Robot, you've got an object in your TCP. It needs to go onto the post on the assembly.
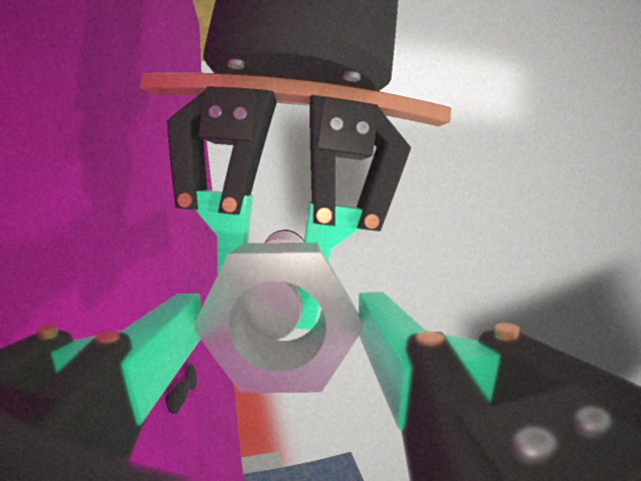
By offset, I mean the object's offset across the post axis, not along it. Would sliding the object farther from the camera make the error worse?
No
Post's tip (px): (265, 309)
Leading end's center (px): (281, 304)
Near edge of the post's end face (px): (273, 277)
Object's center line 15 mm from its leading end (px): (278, 321)
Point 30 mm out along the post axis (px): (252, 350)
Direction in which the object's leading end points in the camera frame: [-0.05, -0.12, 0.99]
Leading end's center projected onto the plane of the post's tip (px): (281, 302)
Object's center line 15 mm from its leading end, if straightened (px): (278, 321)
